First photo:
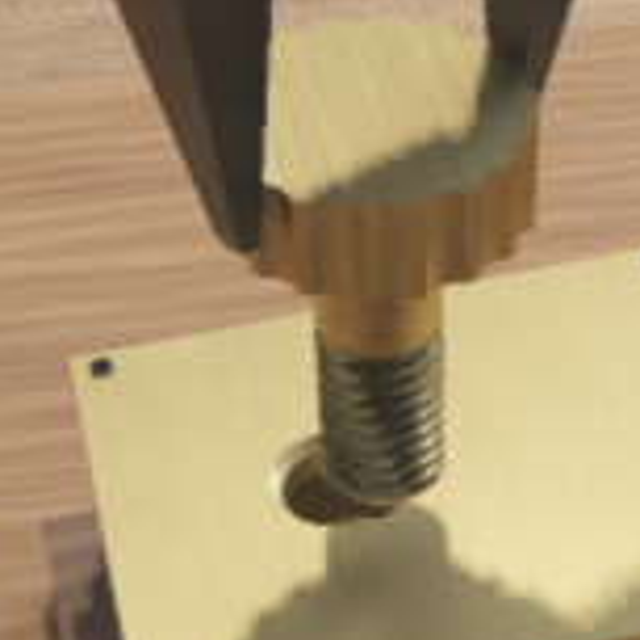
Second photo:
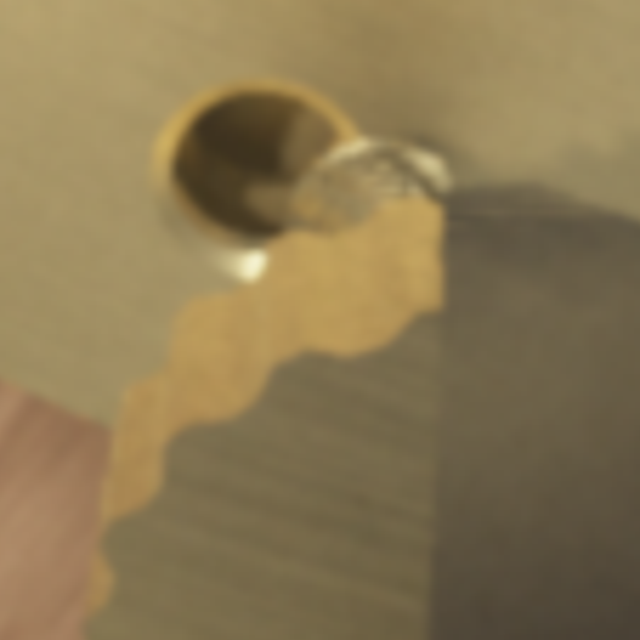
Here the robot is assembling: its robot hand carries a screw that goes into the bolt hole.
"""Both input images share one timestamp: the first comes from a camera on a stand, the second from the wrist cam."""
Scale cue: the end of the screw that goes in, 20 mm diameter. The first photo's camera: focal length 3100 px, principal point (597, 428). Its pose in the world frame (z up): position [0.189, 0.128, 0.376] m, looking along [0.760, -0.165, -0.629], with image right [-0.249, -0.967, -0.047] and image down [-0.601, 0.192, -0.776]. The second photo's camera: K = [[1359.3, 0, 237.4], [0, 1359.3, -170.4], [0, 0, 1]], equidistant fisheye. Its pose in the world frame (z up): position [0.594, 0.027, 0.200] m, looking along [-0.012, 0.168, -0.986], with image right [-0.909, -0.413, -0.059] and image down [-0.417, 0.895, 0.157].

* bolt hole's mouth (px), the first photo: (343, 476)
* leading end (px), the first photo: (383, 465)
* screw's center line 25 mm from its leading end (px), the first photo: (379, 339)
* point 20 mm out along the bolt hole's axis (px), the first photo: (331, 378)
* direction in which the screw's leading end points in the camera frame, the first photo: [-0.02, 0.76, 0.64]
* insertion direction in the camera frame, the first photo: [0.05, 0.78, 0.63]
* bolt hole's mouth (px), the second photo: (260, 181)
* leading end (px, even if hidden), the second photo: (376, 223)
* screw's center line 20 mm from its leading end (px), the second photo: (396, 307)
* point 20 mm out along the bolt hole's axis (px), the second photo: (251, 261)
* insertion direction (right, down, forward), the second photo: [0.06, -0.16, 0.99]
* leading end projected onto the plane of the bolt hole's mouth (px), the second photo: (373, 184)
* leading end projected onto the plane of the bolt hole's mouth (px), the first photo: (389, 515)
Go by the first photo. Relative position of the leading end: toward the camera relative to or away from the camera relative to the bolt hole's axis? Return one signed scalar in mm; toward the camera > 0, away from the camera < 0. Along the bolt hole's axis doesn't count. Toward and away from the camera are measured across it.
11.0
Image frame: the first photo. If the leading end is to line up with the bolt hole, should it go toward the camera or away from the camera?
away
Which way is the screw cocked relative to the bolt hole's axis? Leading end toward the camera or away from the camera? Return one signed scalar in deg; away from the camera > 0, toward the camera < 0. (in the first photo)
2
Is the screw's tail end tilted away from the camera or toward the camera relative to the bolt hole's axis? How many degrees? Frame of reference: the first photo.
toward, 2°
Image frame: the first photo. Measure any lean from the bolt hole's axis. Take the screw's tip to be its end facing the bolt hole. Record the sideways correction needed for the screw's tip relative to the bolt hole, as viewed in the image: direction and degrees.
Right, 4°
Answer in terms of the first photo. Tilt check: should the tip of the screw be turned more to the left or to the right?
right
